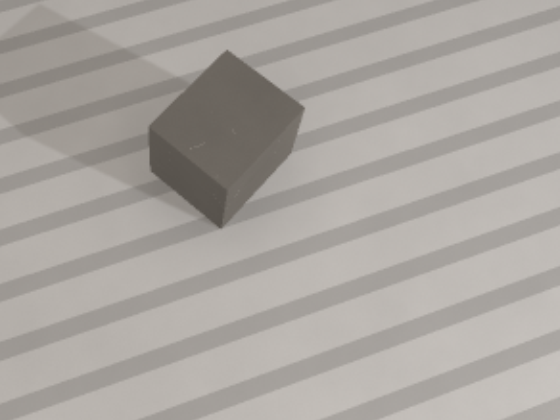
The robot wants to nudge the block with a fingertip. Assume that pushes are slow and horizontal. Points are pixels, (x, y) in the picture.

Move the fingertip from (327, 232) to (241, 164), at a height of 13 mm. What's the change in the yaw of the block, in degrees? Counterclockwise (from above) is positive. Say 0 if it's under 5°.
0
